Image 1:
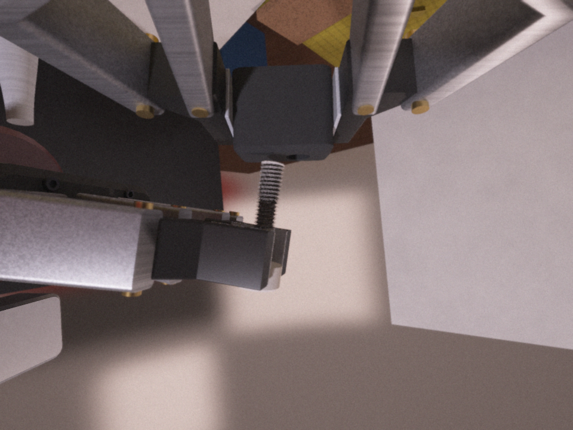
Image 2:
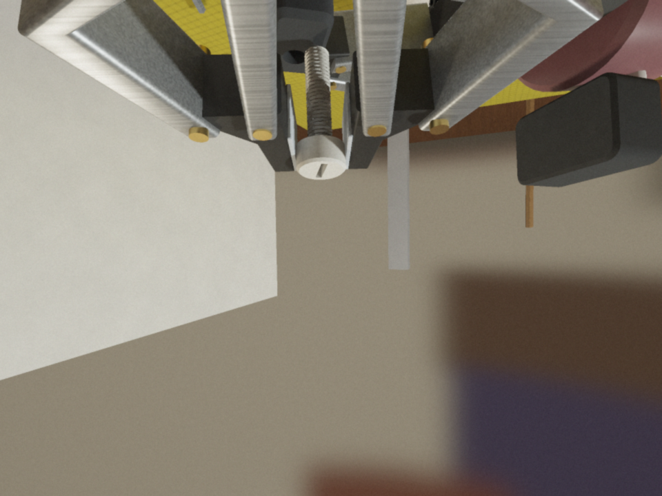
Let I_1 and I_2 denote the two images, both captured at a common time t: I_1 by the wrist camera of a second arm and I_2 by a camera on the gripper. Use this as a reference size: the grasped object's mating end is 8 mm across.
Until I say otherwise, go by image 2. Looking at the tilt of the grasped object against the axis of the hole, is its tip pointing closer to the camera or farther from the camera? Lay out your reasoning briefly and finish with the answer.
Tip at [316, 54]
30 mm back along its center line: [320, 139]
If it were straight, that would be at [319, 145]
The difference has a component of 5.1 px closer to the camera
At about 1.05 px/mm, that's 5.1 / 1.05 = 4.9 mm
Its tail end leans asin(4.9 / 30) = 9° that way, so its tip points farther from the camera
Answer: farther

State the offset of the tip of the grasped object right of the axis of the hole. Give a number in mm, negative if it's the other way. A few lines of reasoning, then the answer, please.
Tip at [316, 54], hole at [295, 57]
Gap along the axis ≈ 3.1 mm
Pushed straight in, it lands at [316, 45]
Its miss has a component of 21.7 px right
Scale that way ≈ 2.98 px/mm
Offset = 21.7 / 2.98 = 7.3 mm
Answer: 7.3

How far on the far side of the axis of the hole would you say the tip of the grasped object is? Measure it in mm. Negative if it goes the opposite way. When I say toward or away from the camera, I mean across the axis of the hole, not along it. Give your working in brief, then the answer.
Image 2: tip at [316, 54], hole at [295, 57]
Image 1: tip at [273, 163], hole at [297, 157]
Let g be the gap along the axis, d the offset away from image 2's camera, and s the offset to the right in image 2
s ≈ 7.3 mm
In image 2 it looks -1.1 mm out along the axis: 0.86 g + 0.51 d - 0.02 s = -1.1
In image 1 it looks -8.1 mm across the axis (right is positive): 0.99 d - 0.15 s = -8.1
Solving: g = 3.1 mm, d = -7.1 mm
Answer: -7.1

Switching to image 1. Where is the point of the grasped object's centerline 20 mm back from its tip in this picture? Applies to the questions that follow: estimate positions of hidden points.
[264, 223]

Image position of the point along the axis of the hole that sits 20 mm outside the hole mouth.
[299, 214]

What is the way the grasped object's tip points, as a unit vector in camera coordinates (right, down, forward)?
[0.14, -0.99, 0.00]

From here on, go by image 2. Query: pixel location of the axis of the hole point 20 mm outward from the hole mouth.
[296, 114]

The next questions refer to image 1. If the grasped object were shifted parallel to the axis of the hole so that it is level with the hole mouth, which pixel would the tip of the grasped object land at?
[273, 153]

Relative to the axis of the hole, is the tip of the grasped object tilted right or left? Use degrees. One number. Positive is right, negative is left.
9

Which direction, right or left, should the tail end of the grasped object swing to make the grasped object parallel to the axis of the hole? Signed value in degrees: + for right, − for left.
9
